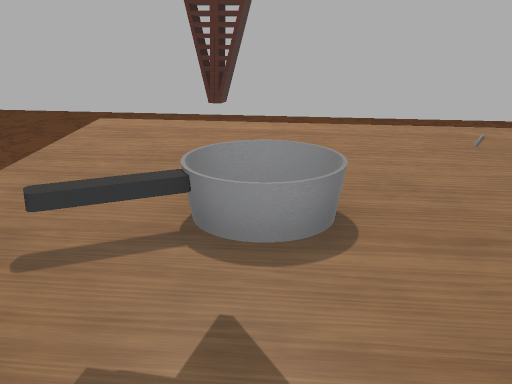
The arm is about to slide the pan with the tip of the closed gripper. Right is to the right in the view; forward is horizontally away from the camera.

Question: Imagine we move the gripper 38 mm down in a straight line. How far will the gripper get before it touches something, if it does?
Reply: All the way
